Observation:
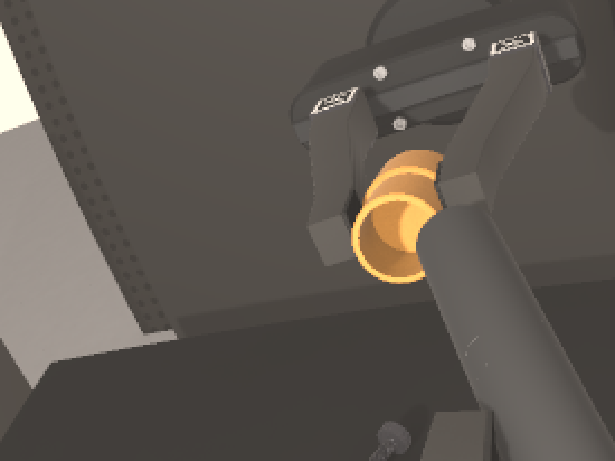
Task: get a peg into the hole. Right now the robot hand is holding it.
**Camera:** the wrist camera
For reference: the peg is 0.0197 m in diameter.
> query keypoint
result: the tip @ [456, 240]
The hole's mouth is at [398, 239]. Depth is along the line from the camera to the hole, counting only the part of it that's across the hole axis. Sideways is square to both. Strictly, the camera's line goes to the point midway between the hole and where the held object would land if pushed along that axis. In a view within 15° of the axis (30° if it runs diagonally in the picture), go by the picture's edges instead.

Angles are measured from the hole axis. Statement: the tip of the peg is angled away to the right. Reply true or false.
false
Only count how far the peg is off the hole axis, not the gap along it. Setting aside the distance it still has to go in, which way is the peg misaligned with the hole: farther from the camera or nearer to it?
Nearer
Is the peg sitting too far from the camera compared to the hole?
No
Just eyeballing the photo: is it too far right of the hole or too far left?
It's too far right.
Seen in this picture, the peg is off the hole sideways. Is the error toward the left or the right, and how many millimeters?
Toward the right, 13.2 mm
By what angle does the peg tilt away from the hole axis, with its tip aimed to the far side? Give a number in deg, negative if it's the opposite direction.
-8
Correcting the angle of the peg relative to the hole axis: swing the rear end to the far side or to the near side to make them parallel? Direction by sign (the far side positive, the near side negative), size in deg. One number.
-8
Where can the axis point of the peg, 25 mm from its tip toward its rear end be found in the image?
[486, 303]
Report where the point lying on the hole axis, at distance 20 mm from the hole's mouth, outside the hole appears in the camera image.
[384, 269]
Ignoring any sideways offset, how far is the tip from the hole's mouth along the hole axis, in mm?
5.2 mm
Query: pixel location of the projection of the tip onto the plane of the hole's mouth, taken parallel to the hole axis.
[458, 233]
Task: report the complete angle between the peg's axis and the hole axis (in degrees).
25
